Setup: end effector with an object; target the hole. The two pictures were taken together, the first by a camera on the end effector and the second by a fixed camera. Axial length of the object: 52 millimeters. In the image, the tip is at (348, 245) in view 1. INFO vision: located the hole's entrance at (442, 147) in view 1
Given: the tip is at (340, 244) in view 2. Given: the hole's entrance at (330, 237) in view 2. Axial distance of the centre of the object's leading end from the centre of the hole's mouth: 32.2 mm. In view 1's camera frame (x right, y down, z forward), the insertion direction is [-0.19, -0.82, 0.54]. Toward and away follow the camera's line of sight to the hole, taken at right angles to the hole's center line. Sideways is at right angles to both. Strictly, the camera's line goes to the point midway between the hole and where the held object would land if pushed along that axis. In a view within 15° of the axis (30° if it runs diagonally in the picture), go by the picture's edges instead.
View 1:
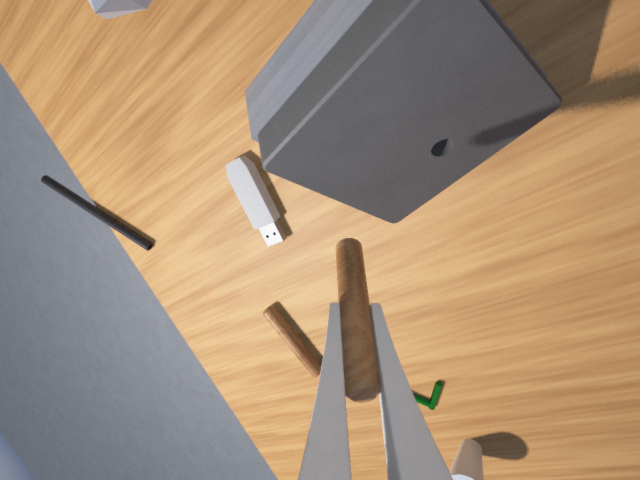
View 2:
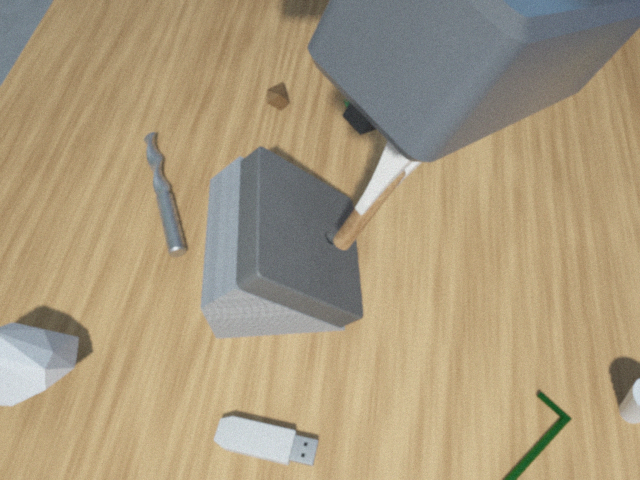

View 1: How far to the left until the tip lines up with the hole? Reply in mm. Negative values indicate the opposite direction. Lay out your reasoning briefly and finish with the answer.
Tip at (348, 245), hole at (442, 147)
Gap along the axis ≈ 32.2 mm
Pushed straight in, it lands at (328, 172)
Its miss has a component of 115.2 px to the left
Scale that way ≈ 2.76 px/mm
Offset = 115.2 / 2.76 = 41.7 mm
Answer: -41.7

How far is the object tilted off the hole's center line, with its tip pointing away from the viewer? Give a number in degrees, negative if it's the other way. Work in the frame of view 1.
20

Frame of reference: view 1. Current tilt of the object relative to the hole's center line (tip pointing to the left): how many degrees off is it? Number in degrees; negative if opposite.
-3
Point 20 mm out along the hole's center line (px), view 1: (463, 188)
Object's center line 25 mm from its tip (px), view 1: (354, 303)
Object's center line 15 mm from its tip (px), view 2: (355, 224)
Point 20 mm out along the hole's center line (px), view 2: (357, 222)
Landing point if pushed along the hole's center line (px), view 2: (293, 270)

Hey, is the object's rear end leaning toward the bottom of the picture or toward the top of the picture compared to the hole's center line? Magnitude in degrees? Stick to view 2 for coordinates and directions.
18° up

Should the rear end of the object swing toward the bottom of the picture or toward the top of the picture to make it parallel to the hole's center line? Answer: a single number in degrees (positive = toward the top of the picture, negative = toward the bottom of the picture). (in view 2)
-18
